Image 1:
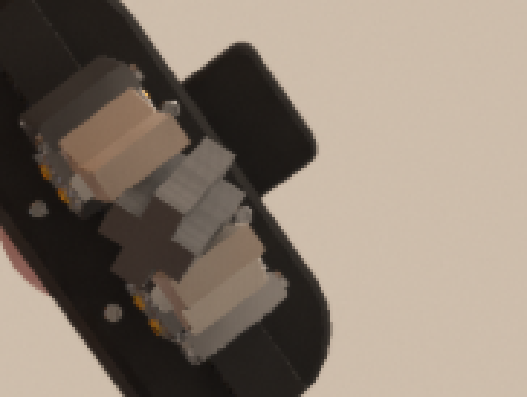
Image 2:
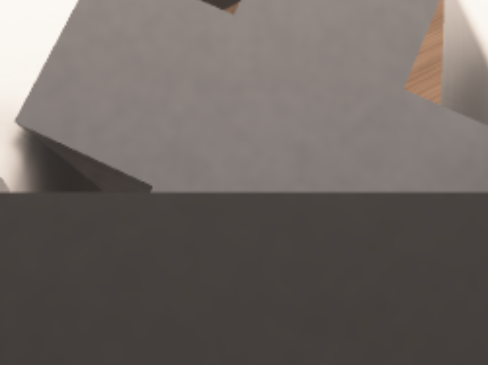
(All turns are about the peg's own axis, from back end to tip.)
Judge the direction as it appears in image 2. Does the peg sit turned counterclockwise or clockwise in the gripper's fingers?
clockwise
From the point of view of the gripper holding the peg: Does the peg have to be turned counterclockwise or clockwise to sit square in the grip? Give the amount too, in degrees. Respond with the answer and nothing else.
counterclockwise, 24°
